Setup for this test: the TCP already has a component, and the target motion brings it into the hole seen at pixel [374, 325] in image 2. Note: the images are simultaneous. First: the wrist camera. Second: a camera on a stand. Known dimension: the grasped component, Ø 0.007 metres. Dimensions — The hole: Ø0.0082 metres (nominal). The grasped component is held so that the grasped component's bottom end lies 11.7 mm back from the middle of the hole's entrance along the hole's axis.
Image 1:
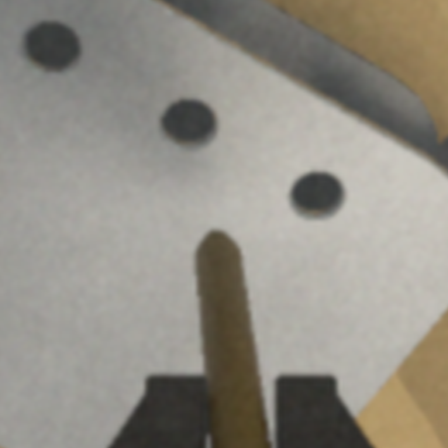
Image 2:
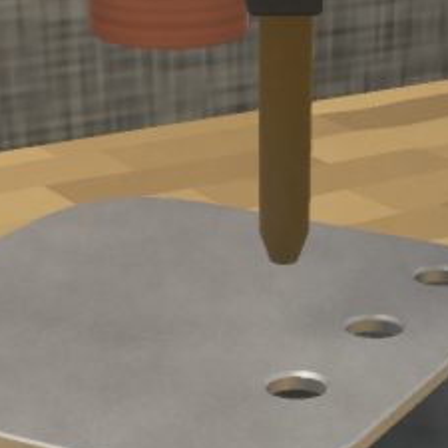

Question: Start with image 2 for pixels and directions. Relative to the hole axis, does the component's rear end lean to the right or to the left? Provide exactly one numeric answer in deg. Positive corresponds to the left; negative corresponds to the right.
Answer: -1
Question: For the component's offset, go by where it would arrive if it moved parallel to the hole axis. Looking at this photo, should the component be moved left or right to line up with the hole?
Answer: It should be moved right.
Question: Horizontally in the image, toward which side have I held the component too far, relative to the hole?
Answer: The left.
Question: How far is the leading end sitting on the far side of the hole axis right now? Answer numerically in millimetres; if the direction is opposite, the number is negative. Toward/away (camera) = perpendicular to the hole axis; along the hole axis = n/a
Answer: -5.3
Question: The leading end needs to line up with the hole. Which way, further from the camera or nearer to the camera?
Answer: Further
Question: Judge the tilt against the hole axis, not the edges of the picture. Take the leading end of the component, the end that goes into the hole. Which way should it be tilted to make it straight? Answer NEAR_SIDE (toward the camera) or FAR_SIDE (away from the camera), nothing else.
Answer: NEAR_SIDE
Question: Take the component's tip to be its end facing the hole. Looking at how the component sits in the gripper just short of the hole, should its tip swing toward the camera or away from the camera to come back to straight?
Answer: Its tip should swing 3° toward the camera.
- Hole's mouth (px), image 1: (188, 125)
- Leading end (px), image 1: (216, 240)
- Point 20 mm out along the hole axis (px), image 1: (187, 189)
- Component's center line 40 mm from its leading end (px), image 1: (238, 423)
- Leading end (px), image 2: (283, 259)
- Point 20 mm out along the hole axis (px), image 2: (378, 190)
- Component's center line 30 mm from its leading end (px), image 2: (286, 38)
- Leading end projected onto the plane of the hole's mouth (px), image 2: (283, 338)
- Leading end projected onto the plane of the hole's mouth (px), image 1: (214, 200)
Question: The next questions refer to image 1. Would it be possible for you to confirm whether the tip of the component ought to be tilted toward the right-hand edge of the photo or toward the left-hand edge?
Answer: It ought to be tilted toward the right-hand edge.
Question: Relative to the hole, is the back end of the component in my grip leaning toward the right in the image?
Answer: Yes
